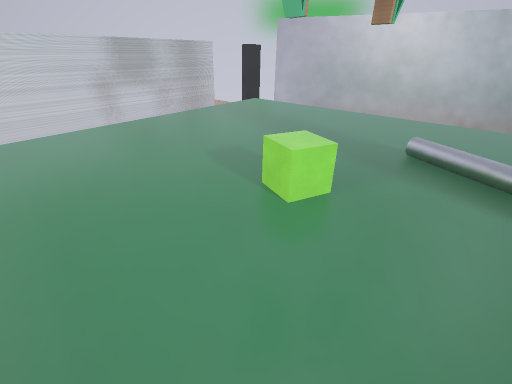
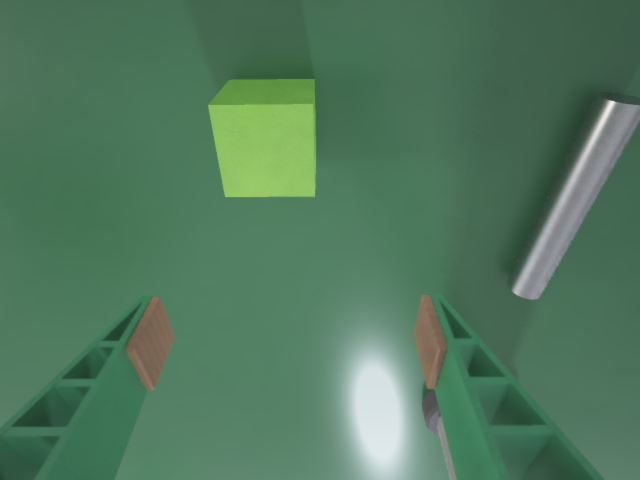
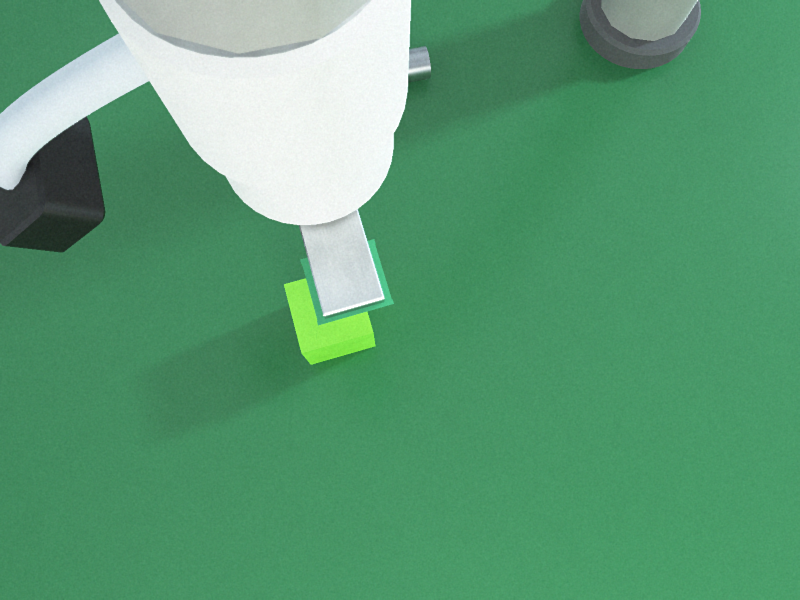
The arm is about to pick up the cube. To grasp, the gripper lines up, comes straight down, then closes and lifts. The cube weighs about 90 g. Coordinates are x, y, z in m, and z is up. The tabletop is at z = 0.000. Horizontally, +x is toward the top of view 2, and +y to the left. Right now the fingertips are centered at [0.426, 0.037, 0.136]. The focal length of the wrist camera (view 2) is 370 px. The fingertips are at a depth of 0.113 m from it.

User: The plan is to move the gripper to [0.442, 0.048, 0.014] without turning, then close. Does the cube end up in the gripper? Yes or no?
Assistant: Yes

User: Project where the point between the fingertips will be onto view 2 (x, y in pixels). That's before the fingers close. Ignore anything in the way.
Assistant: [284, 127]
